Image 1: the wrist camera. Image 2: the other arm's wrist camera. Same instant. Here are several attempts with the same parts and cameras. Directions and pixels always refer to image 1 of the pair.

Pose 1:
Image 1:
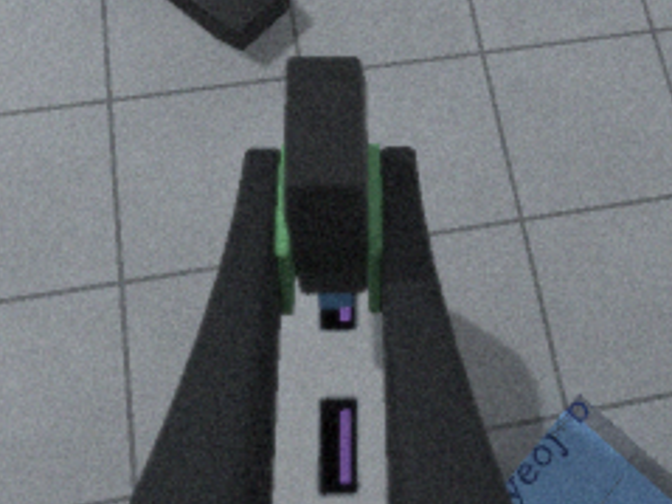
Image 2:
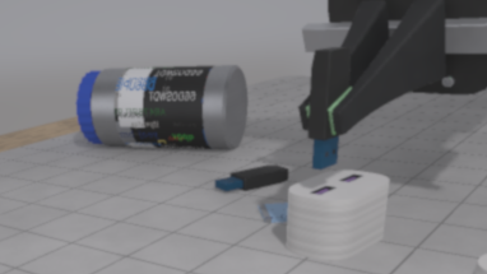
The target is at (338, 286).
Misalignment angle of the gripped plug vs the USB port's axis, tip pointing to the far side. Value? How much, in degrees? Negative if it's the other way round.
0
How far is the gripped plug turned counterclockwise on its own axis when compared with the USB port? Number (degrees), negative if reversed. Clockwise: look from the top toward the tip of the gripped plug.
0
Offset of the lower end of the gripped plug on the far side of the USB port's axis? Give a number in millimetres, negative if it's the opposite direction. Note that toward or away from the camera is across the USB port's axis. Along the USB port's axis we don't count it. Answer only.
0.0
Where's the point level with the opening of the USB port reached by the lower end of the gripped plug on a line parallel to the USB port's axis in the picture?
(338, 286)

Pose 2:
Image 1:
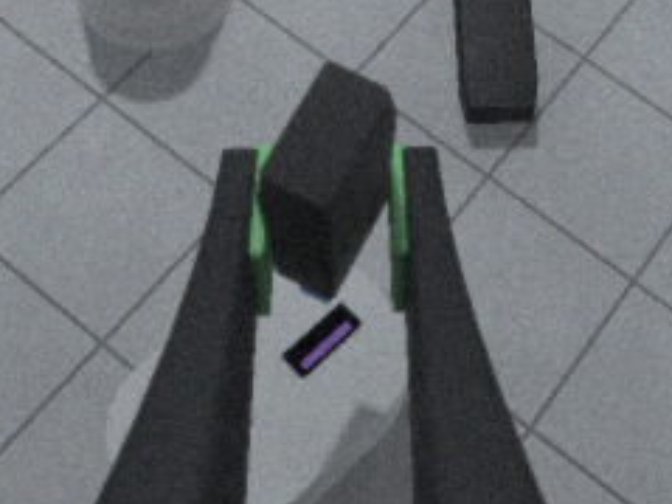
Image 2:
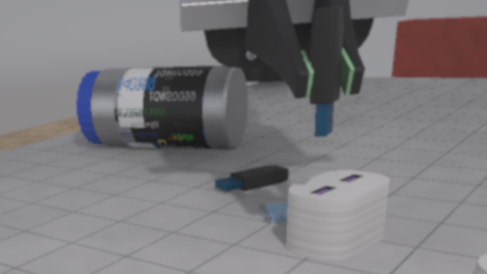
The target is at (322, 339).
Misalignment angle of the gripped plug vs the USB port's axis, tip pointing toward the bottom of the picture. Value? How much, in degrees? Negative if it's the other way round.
-3
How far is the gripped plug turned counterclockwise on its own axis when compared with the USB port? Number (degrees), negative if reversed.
20
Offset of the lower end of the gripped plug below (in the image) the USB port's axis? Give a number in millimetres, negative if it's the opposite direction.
-5.2
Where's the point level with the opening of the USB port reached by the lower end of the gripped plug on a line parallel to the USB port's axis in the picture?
(339, 307)

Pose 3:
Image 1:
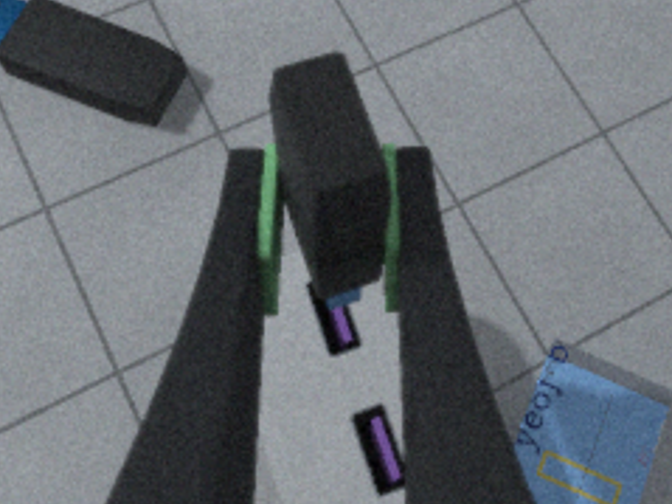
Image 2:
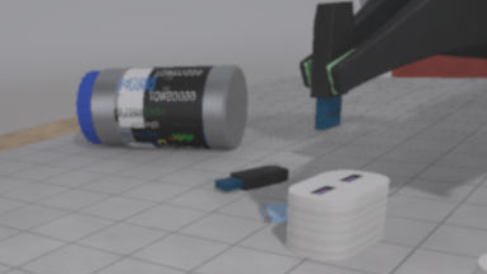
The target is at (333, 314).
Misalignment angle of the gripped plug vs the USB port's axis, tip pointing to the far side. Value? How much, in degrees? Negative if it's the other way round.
0
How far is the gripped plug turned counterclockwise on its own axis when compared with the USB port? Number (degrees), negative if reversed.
0
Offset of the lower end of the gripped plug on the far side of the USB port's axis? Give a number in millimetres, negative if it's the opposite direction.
-0.1
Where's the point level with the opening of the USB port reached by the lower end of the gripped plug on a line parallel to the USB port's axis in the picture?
(332, 314)

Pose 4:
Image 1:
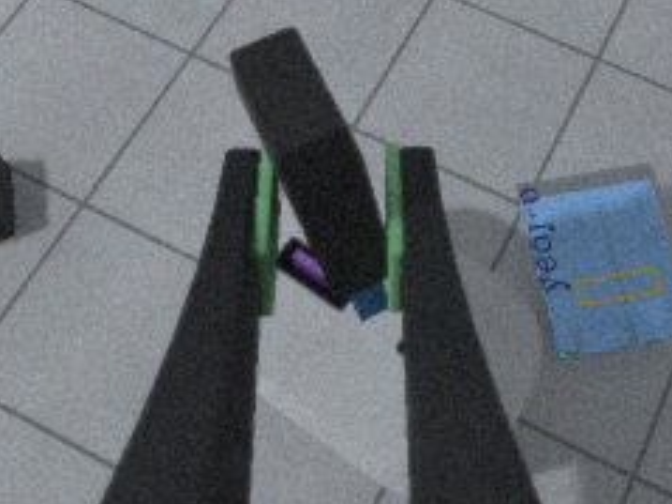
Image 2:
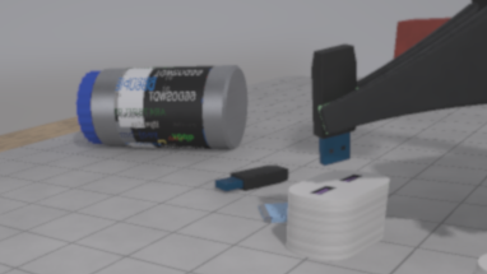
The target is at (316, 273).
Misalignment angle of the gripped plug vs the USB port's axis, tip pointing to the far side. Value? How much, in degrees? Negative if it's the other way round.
-6
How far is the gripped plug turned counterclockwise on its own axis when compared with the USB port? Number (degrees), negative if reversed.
-29
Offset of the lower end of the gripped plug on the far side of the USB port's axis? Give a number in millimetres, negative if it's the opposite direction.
-5.8
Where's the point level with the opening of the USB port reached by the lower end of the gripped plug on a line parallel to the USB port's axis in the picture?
(362, 302)
